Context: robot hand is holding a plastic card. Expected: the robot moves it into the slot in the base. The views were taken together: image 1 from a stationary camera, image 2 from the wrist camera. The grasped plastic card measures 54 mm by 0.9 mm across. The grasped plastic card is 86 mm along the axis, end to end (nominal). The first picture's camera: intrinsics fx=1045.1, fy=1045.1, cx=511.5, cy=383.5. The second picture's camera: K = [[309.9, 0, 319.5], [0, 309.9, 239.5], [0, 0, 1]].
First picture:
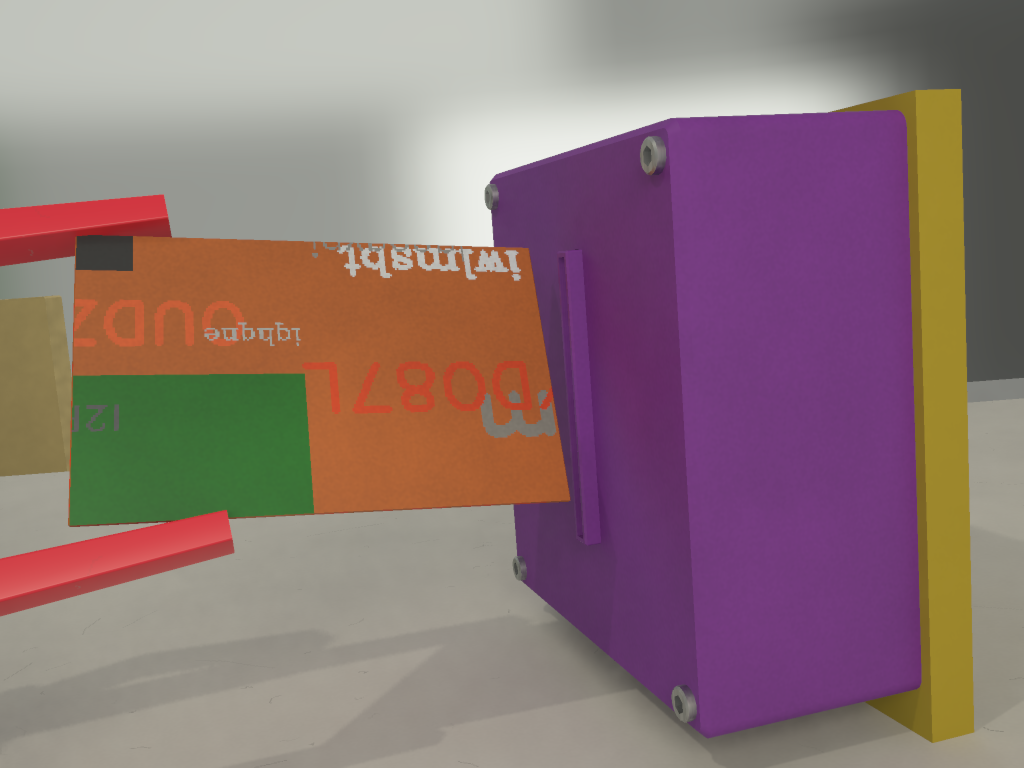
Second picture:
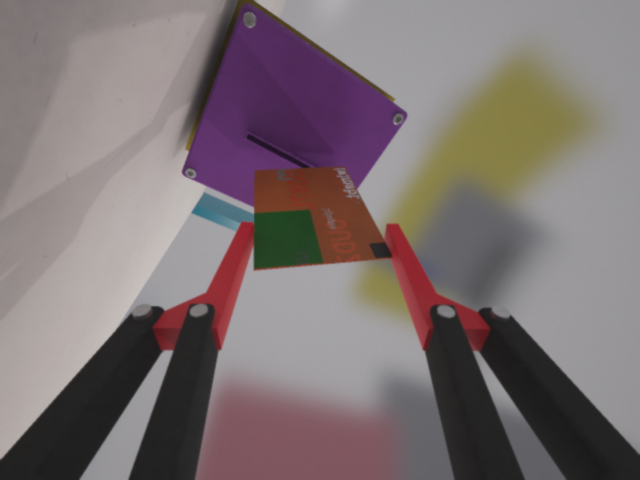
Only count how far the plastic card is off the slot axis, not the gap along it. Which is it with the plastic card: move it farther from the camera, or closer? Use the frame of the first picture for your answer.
Move it farther from the camera, 1.9 mm.

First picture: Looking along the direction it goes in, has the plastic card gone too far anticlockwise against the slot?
Yes

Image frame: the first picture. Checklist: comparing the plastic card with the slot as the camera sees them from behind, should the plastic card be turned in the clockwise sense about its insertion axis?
Yes

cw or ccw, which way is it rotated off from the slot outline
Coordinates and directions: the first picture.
ccw

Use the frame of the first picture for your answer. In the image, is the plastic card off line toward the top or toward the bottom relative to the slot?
Toward the top

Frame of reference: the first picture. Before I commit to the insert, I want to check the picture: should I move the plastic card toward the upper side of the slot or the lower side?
Move it toward the lower side in the picture.

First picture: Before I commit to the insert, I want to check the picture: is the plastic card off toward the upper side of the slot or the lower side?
It's off toward the upper side in the picture.

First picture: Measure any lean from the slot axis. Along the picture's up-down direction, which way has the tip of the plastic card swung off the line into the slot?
Downward

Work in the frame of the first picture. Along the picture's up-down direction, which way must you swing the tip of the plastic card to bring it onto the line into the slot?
Upward
